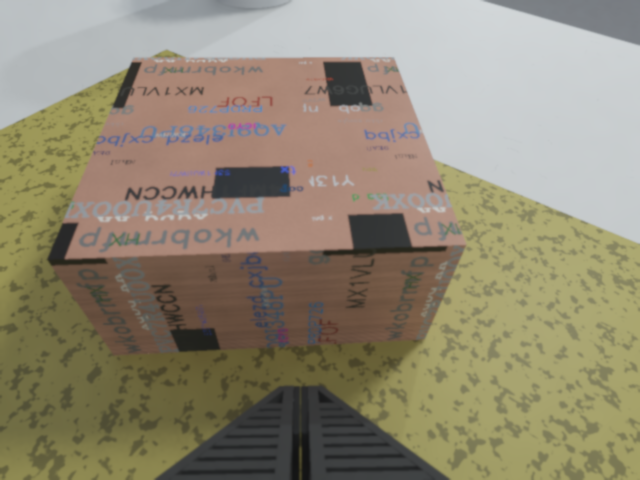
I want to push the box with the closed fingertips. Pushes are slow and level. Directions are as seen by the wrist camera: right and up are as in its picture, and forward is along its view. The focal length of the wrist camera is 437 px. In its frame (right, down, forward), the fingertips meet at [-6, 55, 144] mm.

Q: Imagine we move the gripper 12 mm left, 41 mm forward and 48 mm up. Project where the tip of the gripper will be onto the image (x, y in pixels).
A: [276, 256]

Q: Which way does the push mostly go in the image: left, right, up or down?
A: up

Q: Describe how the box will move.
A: It slides along with almost no turn.

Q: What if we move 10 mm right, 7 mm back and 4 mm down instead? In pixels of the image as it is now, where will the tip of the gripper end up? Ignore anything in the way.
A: [333, 429]
